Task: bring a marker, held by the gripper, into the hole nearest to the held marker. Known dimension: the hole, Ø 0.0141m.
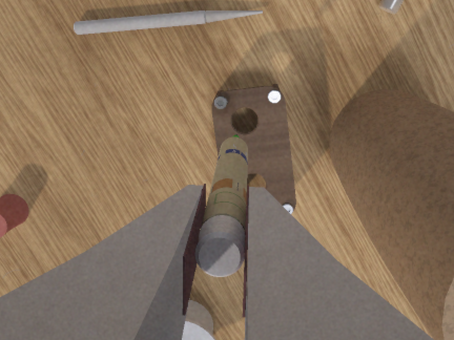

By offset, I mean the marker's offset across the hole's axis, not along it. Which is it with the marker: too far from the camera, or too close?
Too far from the camera, 2.2 mm.
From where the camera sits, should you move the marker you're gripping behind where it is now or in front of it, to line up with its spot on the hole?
In front
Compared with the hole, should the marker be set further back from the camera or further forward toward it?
Further forward
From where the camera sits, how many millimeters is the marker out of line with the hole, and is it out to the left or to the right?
3.6 mm, to the left
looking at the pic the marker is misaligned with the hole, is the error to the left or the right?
to the left
